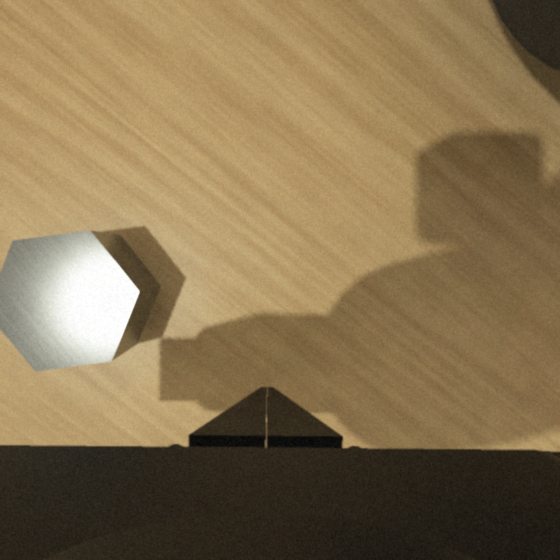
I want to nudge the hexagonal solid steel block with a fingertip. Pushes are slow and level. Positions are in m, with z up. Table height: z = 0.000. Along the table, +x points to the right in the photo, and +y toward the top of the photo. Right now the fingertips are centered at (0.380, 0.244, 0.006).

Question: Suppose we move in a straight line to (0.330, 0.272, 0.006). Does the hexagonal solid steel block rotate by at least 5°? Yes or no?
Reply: No

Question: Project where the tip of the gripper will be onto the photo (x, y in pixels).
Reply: (126, 317)

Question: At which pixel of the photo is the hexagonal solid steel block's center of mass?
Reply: (81, 297)
